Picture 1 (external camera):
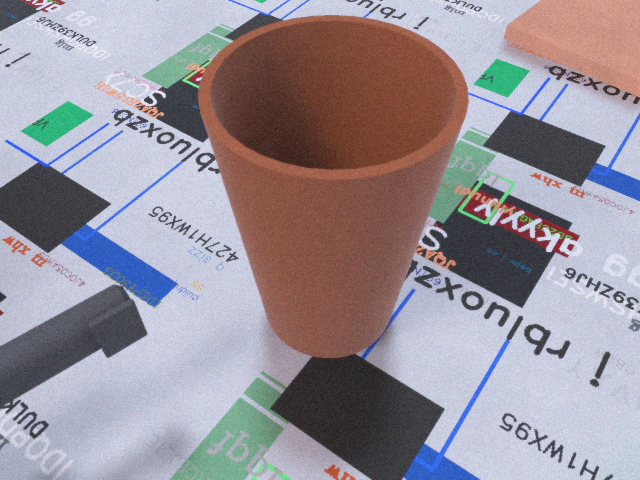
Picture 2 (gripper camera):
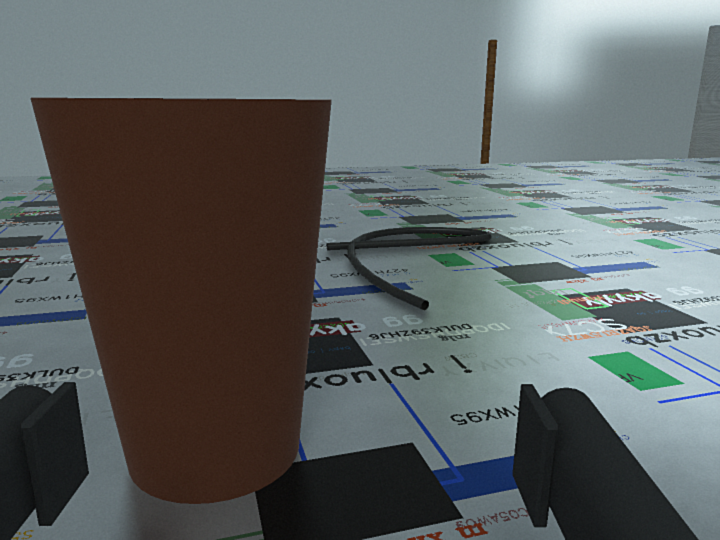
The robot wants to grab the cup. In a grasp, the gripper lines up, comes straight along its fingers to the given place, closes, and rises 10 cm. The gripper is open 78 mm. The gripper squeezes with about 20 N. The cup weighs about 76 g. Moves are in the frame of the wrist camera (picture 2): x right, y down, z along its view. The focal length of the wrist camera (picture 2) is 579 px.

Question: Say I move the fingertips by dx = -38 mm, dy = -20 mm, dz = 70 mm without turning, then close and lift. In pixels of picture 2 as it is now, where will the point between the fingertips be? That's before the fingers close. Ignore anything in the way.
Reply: (199, 297)

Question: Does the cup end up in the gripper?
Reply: Yes.
